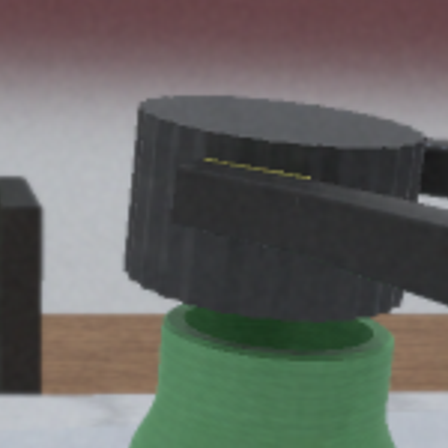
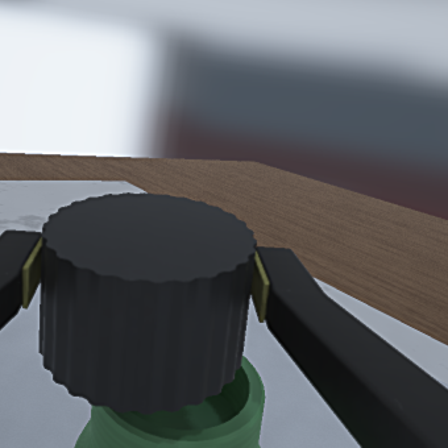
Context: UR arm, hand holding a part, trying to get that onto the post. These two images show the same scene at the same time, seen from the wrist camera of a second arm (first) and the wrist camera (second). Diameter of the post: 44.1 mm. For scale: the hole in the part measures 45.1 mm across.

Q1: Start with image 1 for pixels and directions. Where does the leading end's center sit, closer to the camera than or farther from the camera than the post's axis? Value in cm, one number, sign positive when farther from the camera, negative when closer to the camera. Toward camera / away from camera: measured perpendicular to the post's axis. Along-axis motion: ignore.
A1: -0.99
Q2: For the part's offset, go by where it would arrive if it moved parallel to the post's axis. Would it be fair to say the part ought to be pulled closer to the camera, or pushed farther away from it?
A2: pushed
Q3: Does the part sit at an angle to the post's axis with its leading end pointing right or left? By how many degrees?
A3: left, 1.6°
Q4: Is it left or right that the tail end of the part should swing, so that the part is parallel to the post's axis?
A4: left
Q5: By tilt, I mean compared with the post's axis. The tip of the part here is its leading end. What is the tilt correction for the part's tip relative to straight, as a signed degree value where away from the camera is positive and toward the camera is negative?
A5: -1.7°
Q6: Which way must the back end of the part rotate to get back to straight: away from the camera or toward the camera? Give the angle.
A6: Away from the camera, 1.7°
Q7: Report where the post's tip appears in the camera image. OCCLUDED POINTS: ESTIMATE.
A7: [278, 324]
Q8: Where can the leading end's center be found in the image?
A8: [263, 280]
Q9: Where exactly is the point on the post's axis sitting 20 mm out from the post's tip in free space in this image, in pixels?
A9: [288, 220]
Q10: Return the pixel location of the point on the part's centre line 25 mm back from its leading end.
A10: [279, 144]
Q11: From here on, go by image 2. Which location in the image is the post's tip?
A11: [179, 375]
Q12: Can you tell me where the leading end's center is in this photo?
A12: [142, 336]
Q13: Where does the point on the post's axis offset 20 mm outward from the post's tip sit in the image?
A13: [187, 304]
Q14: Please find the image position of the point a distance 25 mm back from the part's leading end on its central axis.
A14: [149, 245]
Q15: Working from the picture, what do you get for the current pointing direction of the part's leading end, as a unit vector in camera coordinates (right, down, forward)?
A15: [-0.08, 0.97, 0.21]
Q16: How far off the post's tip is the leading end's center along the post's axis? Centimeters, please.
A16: 1.03 cm
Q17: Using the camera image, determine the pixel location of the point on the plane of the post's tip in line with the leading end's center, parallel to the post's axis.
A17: [139, 372]
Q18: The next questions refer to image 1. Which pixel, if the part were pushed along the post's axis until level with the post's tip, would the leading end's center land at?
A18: [257, 335]
